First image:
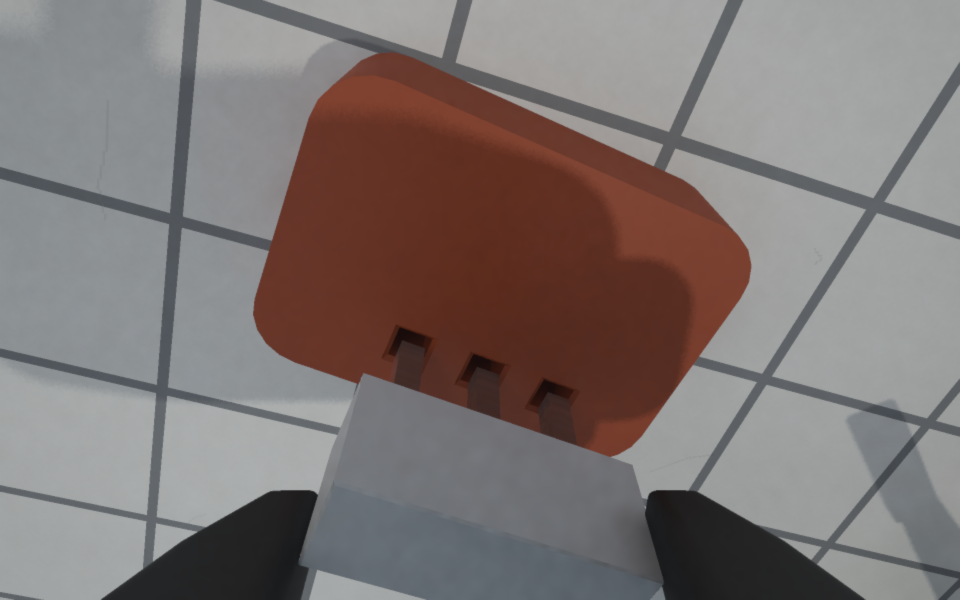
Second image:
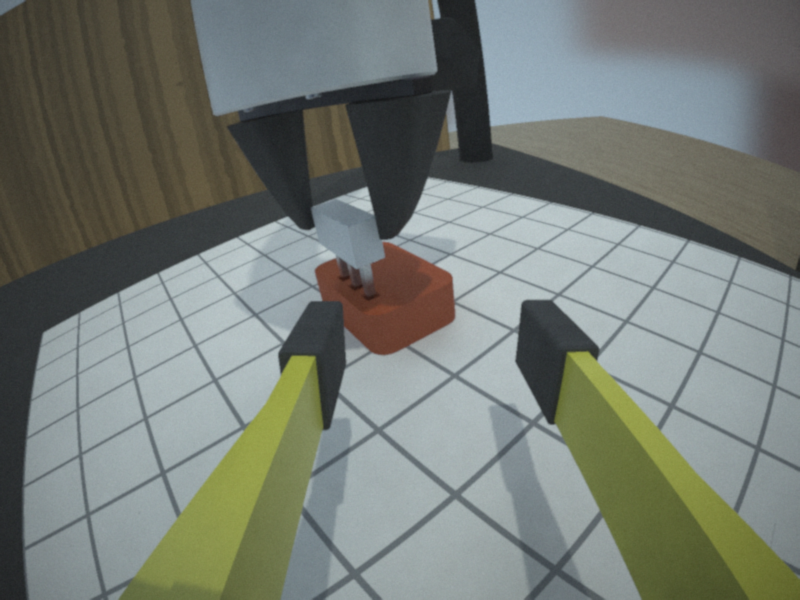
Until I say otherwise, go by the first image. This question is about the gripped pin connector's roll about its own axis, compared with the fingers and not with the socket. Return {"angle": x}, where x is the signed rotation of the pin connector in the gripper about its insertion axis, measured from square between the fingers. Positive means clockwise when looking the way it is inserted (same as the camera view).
{"angle": 24}
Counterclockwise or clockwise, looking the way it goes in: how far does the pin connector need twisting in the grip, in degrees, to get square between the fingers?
counterclockwise, 24 degrees
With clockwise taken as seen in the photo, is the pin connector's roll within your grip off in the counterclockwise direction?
No
